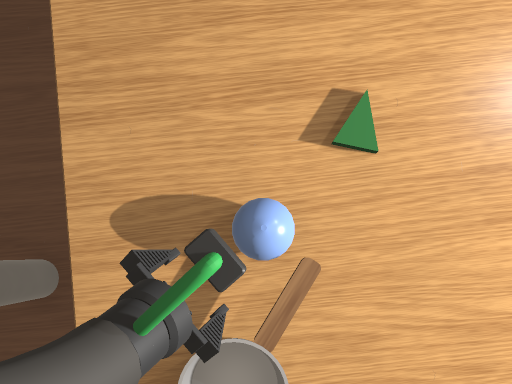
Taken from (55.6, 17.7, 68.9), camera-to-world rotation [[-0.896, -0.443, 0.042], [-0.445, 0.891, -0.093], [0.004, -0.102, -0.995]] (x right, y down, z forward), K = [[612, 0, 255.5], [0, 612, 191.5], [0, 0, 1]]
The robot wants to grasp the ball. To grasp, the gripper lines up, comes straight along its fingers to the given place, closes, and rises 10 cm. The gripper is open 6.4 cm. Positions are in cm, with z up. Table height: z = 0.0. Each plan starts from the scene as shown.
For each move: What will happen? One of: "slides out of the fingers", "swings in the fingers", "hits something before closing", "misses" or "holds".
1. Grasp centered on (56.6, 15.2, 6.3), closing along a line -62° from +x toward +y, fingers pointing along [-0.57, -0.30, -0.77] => slides out of the fingers
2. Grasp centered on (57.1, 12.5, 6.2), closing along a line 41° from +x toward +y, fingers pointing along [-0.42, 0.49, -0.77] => misses
